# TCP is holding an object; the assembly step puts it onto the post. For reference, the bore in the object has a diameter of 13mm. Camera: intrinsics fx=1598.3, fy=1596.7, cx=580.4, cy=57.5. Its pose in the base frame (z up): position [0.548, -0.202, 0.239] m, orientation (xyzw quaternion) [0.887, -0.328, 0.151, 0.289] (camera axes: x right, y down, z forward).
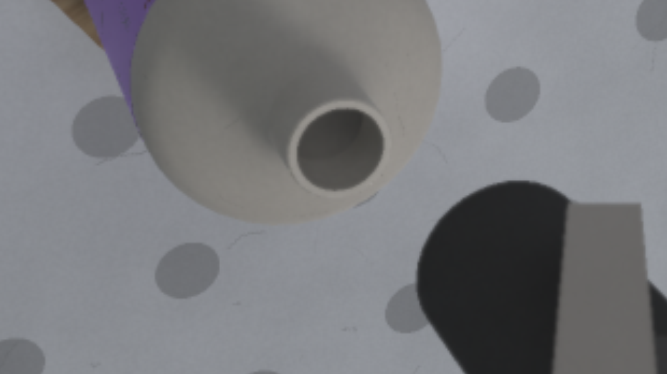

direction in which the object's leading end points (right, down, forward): [-0.40, -0.32, 0.86]
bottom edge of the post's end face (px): [343, 198]
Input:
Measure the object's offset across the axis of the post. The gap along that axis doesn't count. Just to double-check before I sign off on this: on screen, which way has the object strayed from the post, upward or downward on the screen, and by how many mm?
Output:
Upward, 2.8 mm
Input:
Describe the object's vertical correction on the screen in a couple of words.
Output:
Move it down
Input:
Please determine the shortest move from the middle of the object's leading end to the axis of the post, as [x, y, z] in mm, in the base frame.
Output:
[-6.3, 1.2, -0.2]
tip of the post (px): [340, 149]
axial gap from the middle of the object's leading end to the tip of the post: 3.75 cm
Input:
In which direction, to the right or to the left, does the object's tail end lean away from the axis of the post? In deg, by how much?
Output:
0.5° right
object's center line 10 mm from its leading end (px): [543, 313]
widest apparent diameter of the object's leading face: 186 px
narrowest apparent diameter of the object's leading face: 153 px
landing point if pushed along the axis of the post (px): [388, 119]
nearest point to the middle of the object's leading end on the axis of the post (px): [446, 302]
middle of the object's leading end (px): [503, 264]
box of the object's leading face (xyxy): [415, 179, 588, 347]
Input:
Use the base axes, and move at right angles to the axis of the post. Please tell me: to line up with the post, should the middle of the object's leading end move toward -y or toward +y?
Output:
+y
